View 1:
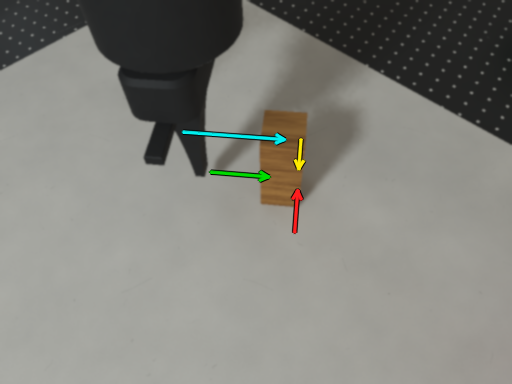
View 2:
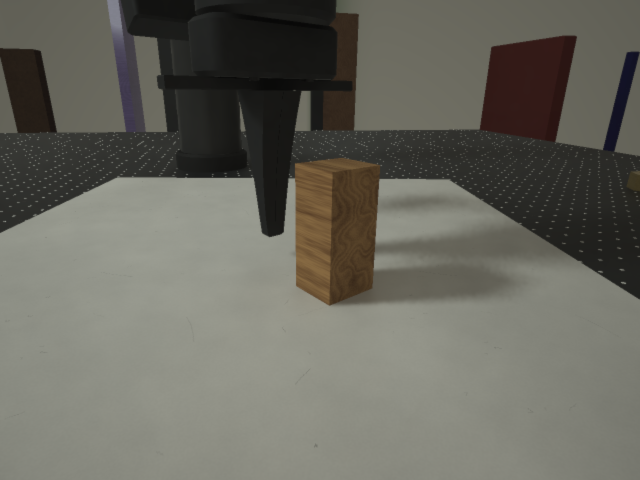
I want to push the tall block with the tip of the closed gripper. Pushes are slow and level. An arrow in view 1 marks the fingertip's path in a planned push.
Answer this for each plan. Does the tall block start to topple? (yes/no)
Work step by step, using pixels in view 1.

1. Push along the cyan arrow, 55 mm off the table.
Center of mass: [282, 161]
Path: [183, 132] to [284, 139]
The push is 55 mm up, and the edge of the base is 13 mm past the center of mass.
Tipping takes table friction over about 0.2, and most tables have more.
Answer: yes
